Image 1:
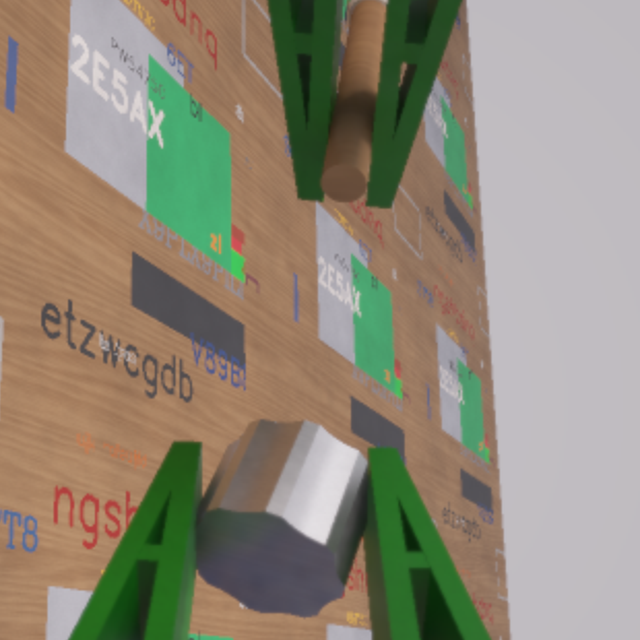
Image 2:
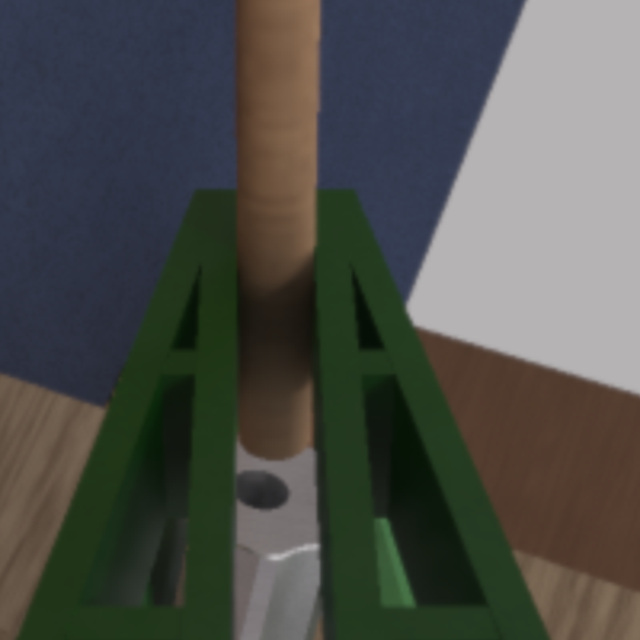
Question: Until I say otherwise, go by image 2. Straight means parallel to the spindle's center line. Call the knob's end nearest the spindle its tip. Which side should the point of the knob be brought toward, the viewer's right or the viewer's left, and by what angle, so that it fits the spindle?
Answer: The viewer's left, 10°
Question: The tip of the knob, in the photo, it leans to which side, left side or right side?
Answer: right
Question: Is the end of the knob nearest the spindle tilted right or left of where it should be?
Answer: right
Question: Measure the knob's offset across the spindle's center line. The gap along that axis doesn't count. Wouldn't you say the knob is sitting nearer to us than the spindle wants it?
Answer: No
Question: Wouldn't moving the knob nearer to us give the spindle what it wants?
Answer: Yes
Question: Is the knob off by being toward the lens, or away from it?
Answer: Away from the lens, 27.4 mm.
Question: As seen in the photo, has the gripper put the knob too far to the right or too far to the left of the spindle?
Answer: It has put it too far to the left.
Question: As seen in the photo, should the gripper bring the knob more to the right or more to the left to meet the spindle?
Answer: It should bring it more to the right.
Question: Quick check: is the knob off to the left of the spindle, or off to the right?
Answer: It's off to the left.
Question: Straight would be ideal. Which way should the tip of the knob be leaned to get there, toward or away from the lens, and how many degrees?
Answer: Toward the lens, 3°
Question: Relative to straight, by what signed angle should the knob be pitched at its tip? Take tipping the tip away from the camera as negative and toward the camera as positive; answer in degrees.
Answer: +3°
